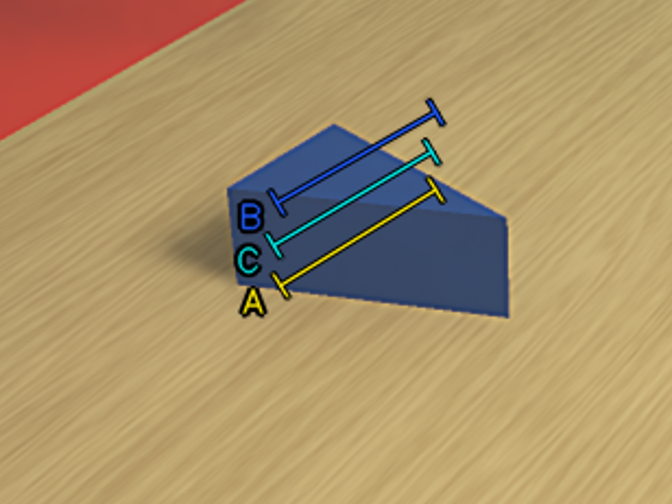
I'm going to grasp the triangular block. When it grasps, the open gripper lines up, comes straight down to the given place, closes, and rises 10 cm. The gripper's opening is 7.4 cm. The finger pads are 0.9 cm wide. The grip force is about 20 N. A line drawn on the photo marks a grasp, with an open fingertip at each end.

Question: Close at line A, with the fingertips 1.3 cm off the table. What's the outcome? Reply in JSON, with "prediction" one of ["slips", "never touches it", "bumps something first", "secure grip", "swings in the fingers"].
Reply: {"prediction": "secure grip"}
